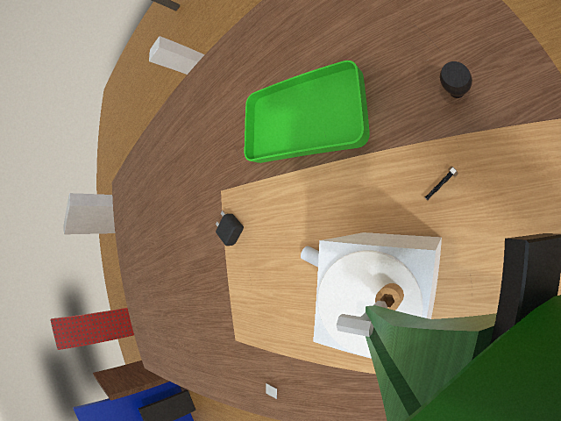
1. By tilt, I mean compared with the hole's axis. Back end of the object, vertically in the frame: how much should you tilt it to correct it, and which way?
3°, down

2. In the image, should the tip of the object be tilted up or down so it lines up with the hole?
up

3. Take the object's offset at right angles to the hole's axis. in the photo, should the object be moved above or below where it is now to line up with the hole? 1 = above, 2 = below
1

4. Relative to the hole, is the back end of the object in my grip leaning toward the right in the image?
Yes

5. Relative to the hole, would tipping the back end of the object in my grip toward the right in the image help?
No

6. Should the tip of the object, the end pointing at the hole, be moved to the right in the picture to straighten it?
Yes

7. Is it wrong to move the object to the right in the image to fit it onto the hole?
No

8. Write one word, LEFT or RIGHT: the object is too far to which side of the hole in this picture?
LEFT
